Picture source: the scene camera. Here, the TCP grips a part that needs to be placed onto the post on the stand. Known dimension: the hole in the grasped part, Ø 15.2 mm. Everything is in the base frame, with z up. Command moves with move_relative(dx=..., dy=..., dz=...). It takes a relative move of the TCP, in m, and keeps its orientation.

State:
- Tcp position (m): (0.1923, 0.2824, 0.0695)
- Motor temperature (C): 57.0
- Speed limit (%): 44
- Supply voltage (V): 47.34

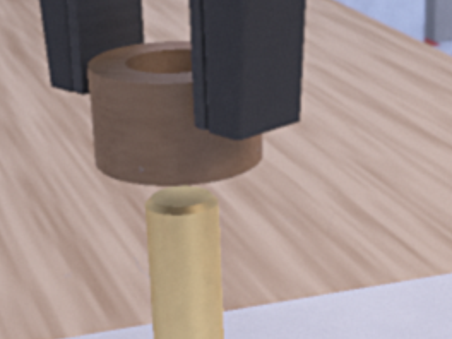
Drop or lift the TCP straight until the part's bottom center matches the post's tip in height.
move_relative(dx=0.0000, dy=0.0000, dz=-0.0061)
